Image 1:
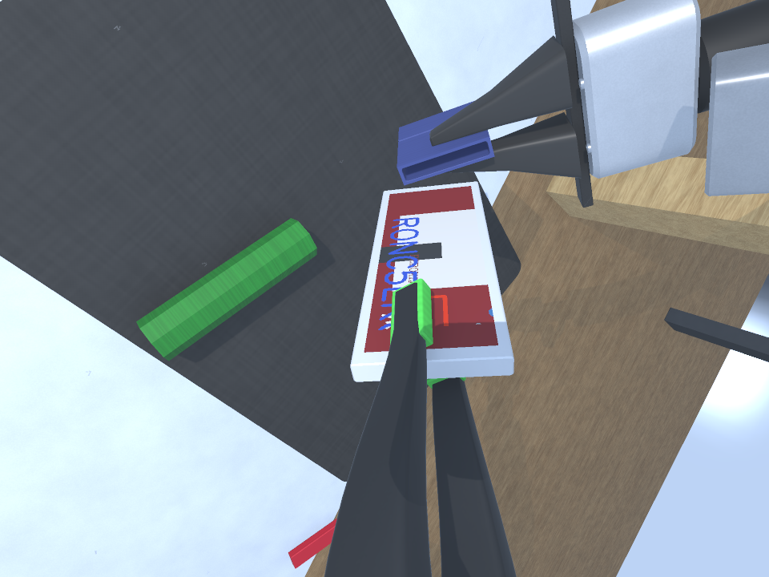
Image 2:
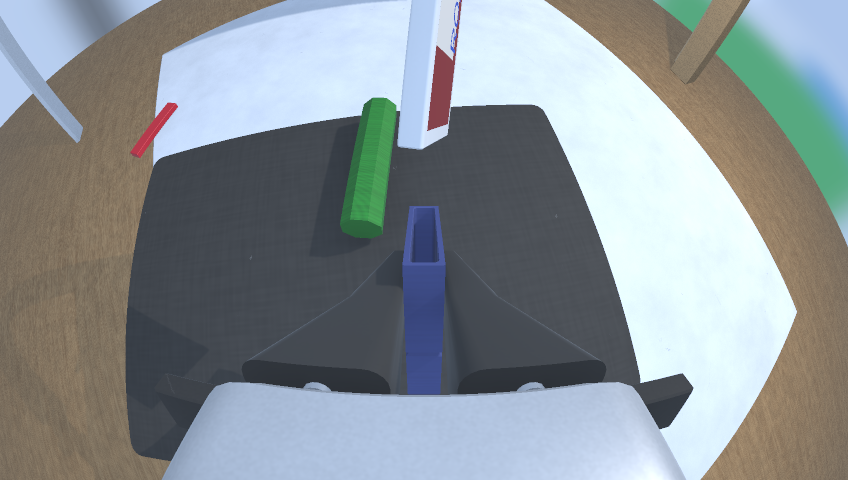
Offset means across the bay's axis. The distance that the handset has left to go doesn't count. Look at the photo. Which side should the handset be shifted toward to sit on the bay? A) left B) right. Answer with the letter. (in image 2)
A
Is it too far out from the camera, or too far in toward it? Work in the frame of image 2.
Too far out from the camera, 8.8 mm.
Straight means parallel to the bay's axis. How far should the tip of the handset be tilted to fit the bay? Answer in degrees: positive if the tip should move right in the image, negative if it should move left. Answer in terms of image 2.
+6°
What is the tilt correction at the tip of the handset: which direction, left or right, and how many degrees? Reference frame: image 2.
Right, 6°
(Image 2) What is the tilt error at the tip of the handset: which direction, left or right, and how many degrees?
Left, 6°
